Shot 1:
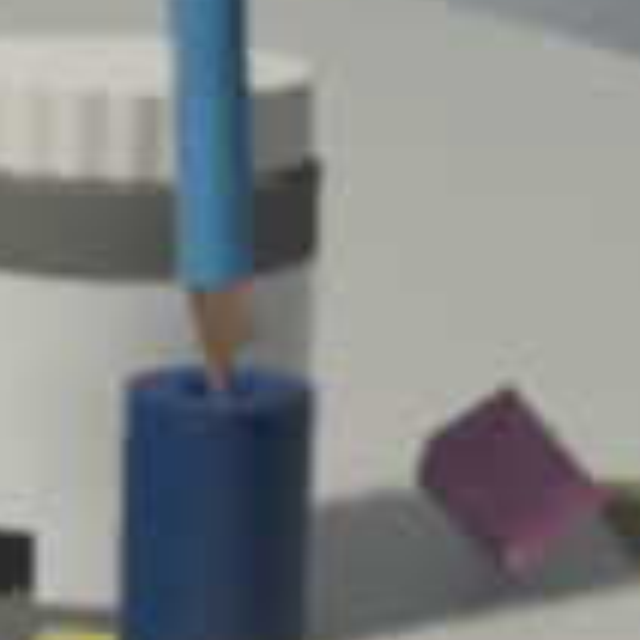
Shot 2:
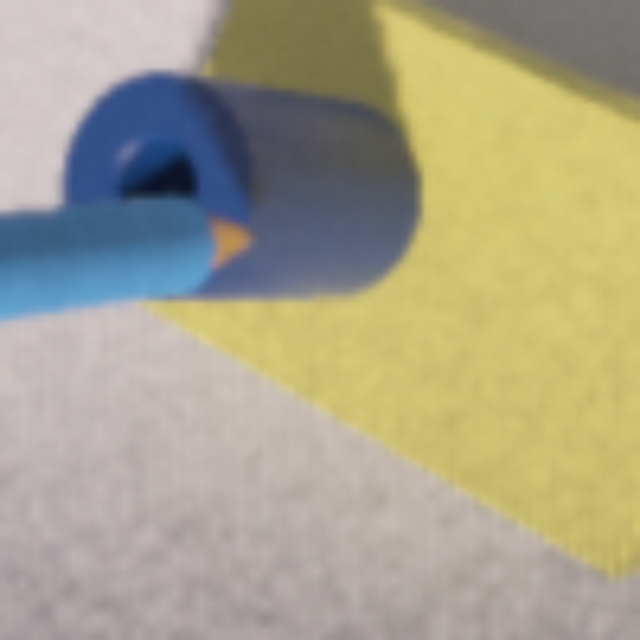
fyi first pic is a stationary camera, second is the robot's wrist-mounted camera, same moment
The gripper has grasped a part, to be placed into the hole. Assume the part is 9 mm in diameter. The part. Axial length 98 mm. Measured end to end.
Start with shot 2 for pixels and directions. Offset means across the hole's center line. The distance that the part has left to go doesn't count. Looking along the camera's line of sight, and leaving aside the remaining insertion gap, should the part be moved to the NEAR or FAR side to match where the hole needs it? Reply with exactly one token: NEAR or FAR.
FAR
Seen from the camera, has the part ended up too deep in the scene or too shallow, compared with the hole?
Too shallow
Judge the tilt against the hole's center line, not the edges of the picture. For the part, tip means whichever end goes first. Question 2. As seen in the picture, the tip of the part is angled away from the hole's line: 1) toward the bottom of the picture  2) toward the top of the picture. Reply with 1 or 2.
2
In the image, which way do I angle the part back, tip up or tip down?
Tip down
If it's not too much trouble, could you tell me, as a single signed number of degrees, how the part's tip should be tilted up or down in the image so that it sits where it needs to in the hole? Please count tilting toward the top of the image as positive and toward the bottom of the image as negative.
-4°
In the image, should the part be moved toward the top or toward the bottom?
Top
